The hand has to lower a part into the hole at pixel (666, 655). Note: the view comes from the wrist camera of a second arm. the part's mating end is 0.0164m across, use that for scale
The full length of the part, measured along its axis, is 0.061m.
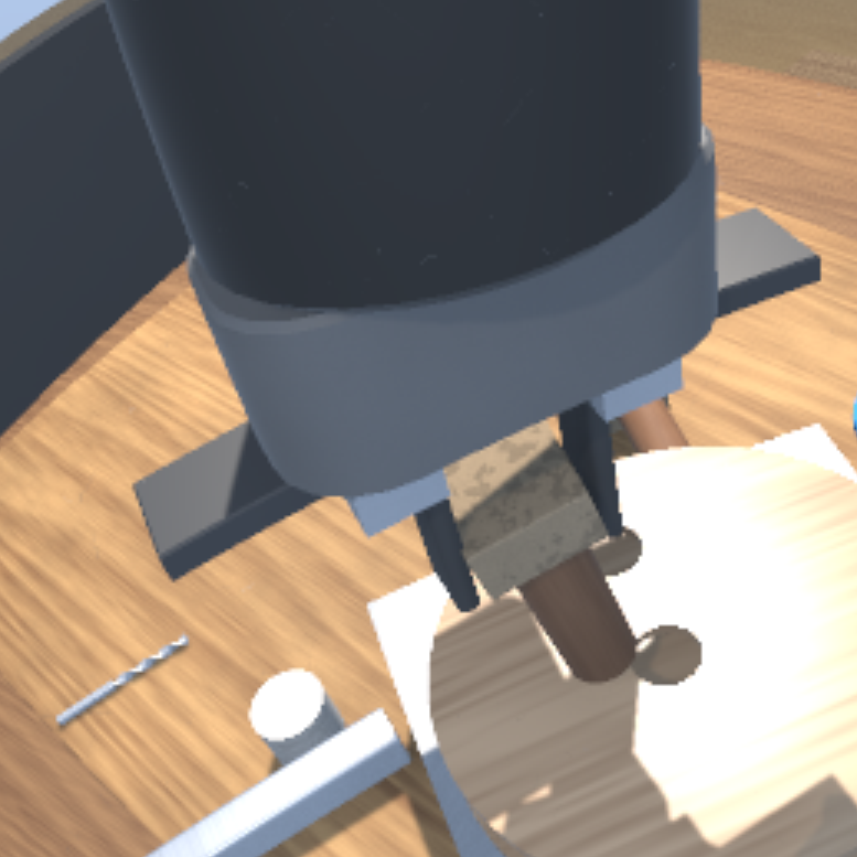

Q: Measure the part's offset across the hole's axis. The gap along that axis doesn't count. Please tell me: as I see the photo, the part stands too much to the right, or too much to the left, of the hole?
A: Too much to the left

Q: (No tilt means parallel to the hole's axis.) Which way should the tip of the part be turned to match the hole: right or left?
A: Left

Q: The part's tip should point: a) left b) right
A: a

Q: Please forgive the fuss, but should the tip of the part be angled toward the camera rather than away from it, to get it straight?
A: Yes
